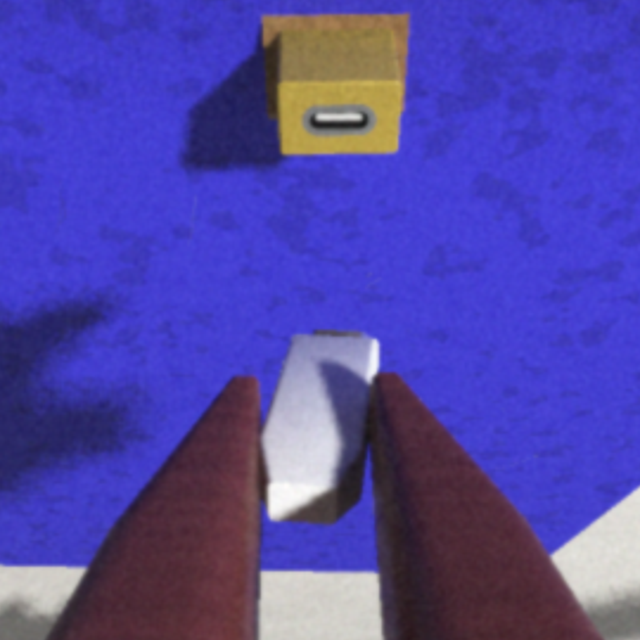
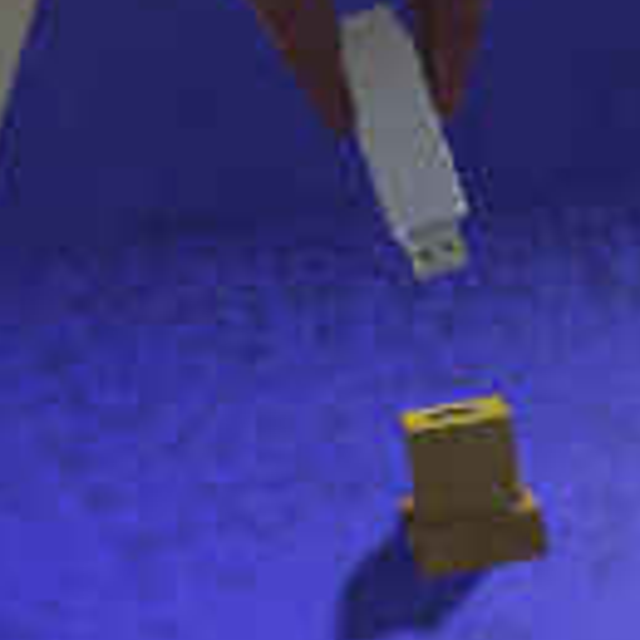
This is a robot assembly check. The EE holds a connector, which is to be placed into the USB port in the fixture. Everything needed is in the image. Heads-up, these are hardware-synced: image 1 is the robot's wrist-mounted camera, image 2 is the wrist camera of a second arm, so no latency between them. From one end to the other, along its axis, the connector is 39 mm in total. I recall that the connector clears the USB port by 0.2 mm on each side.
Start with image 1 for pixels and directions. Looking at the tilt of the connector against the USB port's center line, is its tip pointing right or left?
Right
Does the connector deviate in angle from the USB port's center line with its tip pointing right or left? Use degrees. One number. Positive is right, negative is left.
7
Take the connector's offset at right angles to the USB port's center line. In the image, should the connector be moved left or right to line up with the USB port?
Right
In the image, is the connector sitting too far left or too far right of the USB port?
Left
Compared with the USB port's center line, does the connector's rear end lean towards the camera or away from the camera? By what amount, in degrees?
17° towards
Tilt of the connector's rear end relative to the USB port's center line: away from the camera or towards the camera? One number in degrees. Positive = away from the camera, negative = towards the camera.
-17
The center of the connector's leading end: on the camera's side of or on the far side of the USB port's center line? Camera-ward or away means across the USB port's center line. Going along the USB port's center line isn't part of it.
Far side
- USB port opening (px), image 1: (339, 120)
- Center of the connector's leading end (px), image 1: (339, 337)
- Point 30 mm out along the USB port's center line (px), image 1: (347, 249)
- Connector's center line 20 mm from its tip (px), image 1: (323, 411)
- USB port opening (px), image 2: (454, 412)
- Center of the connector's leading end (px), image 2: (443, 273)
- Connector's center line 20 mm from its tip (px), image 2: (402, 142)
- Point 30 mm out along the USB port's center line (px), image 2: (428, 232)
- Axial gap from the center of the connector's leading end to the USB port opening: 27 mm
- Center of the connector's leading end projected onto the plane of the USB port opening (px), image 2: (467, 442)
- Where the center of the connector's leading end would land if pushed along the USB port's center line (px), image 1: (333, 220)
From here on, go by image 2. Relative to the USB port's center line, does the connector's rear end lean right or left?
Left
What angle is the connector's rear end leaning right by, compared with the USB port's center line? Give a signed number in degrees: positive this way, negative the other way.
-10
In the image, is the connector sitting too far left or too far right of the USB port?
Right
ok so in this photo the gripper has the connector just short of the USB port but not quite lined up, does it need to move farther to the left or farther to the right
farther to the left
